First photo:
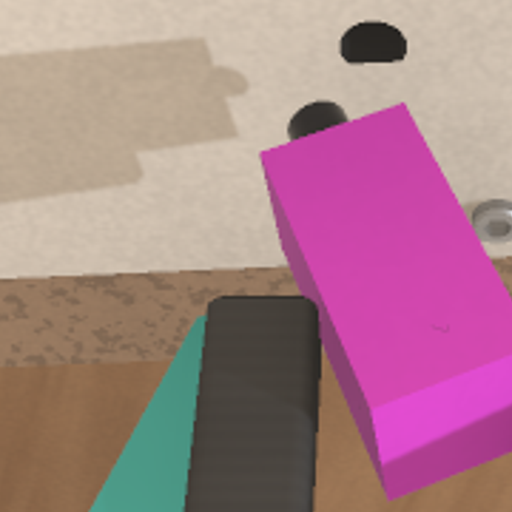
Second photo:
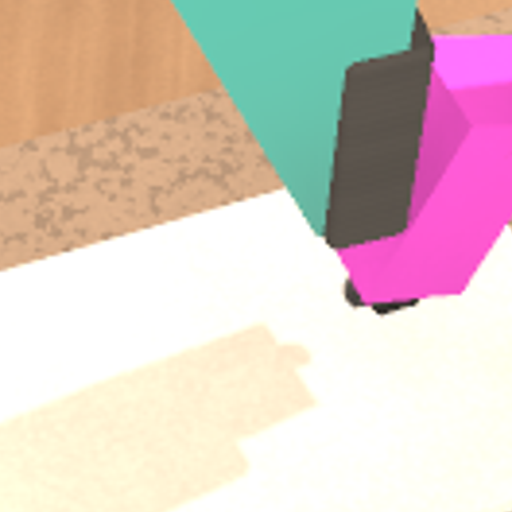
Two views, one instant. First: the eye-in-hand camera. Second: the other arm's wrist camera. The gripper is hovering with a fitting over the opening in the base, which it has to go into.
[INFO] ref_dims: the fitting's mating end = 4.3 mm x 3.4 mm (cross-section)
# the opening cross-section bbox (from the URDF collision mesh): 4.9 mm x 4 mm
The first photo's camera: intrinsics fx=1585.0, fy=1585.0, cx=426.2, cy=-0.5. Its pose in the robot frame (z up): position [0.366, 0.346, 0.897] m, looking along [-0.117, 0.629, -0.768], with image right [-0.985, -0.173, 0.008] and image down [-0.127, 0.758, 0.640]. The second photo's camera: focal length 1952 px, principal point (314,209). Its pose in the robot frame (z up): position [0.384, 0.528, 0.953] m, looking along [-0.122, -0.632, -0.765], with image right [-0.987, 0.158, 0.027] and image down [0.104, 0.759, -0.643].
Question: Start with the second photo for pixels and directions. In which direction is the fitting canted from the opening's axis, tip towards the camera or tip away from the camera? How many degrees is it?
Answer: towards, 8°
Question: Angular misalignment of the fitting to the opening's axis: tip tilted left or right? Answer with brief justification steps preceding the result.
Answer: Tip at (364,296)
20 mm back along its center line: (458,140)
If it were straight, that would be at (375,145)
The difference has a component of 82.4 px right
At about 12.26 px/mm, that's 82.4 / 12.26 = 6.7 mm
Its back end leans asin(6.7 / 20) = 20° that way, so its tip points left
Answer: left
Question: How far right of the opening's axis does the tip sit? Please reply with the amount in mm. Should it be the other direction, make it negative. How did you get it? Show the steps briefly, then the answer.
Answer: Tip at (364,296), opening at (393,297)
Gap along the axis ≈ 5.1 mm
Pushed straight in, it lands at (361,330)
Its miss has a component of 28.7 px left
Scale that way ≈ 10.94 px/mm
Offset = 28.7 / 10.94 = 2.6 mm
Answer: -2.6
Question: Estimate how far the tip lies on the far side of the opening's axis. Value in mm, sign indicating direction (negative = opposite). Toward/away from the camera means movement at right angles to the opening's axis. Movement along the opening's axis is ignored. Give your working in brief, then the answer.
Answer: The second photo: tip at (364,296), opening at (393,297)
The first photo: tip at (315,122), opening at (373,47)
Let g be the gap along the axis, d the offset away from the second photo's camera, and s the offset to the right in the second photo
s ≈ -2.6 mm
In the second photo it looks -0.1 mm out along the axis: 0.61 g + 0.79 d + 0.01 s = -0.1
In the first photo it looks 5.5 mm out along the axis: 0.66 g - 0.7 d + 0.28 s = 5.5
Solving: g = 5.1 mm, d = -4.1 mm
Answer: -4.1
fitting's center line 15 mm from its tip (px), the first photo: (389,277)
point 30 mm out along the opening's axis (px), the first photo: (364,389)
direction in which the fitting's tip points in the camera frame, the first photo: [-0.37, -0.61, 0.70]
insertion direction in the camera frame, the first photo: [-0.01, -0.64, 0.77]
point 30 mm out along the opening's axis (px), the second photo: (415,70)
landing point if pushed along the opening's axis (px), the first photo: (318,74)
